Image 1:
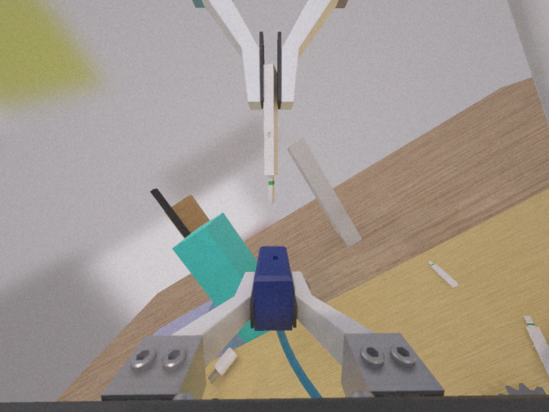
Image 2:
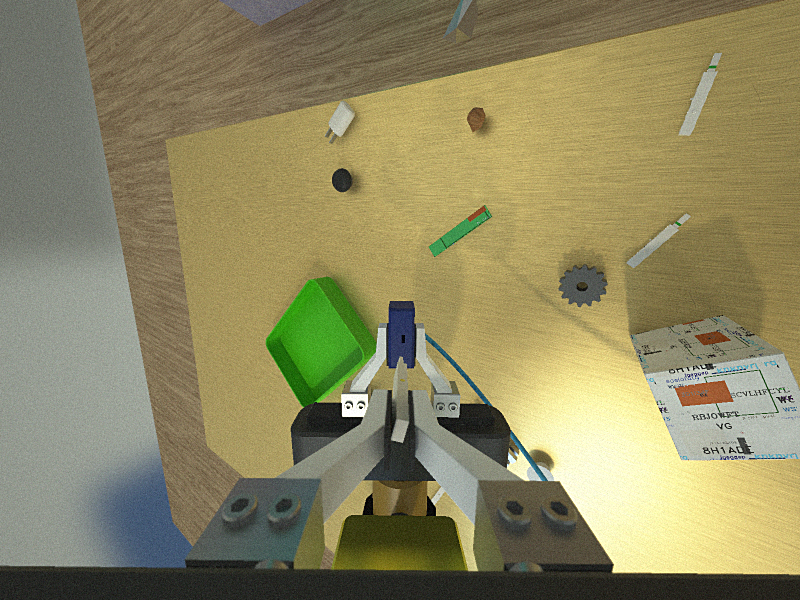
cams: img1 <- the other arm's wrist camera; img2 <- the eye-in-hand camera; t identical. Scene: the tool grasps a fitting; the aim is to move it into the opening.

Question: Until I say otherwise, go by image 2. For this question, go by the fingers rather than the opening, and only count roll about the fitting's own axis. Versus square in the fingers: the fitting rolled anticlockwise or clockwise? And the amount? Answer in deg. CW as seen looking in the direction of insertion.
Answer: Can't tell exactly from this view: probably between 36 deg clockwise and 3 deg clockwise. I'd look again from closer, or from another side.
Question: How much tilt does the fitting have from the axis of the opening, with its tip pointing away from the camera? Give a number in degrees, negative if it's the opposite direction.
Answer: 0
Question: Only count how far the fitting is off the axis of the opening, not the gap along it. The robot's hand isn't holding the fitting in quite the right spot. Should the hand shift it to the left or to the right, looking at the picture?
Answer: It should shift it to the right.
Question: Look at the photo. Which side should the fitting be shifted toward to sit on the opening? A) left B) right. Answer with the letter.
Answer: B
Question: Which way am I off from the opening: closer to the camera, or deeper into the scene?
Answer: Deeper into the scene.
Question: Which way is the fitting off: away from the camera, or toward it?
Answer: away
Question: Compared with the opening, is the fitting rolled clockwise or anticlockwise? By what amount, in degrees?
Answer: Unclear from this view: somewhere between 41 deg clockwise and 8 deg clockwise. A closer look or another angle would help.
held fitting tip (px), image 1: (271, 202)
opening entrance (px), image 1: (275, 257)
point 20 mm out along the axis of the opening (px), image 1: (275, 217)
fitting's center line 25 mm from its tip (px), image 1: (271, 146)
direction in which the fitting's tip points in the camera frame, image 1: [0.01, 0.99, 0.15]
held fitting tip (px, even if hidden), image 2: (400, 360)
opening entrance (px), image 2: (403, 339)
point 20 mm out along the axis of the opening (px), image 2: (403, 351)
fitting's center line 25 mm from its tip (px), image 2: (400, 383)
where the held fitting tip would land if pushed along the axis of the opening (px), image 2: (400, 342)
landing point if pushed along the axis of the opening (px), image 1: (272, 259)
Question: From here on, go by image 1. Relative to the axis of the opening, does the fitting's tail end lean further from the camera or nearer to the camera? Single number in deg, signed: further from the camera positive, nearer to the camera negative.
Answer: 0
